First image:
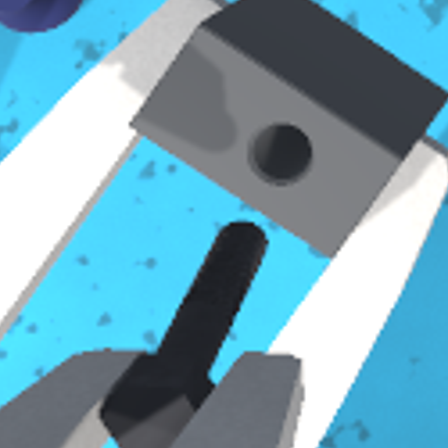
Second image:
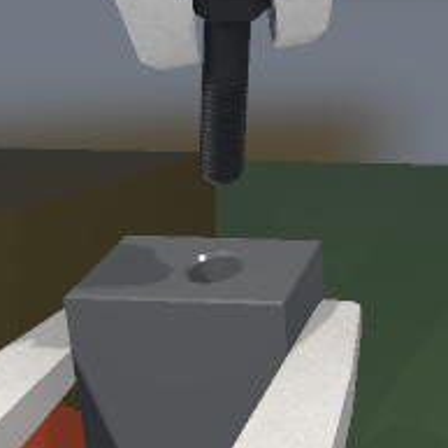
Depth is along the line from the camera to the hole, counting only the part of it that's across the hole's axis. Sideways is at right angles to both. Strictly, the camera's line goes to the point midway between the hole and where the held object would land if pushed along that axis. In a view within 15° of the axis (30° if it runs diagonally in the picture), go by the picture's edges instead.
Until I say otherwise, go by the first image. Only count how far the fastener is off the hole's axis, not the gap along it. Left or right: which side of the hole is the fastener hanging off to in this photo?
right
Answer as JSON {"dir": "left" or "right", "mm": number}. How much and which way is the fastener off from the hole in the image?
{"dir": "right", "mm": 1}
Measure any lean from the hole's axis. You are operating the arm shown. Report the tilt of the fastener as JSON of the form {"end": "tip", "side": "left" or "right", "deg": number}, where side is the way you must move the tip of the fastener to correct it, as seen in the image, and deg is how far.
{"end": "tip", "side": "right", "deg": 4}
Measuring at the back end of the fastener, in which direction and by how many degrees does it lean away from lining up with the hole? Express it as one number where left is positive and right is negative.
-4°
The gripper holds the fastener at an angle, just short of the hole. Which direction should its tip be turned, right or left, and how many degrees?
Right, 4 degrees
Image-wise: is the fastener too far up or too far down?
Too far down
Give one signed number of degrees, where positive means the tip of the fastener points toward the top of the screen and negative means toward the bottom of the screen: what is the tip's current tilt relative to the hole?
11
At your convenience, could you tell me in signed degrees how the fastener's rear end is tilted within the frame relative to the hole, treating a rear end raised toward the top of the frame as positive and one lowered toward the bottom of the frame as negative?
-11°
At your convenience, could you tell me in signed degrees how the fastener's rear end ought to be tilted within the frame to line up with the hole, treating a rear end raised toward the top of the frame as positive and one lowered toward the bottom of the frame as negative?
+11°
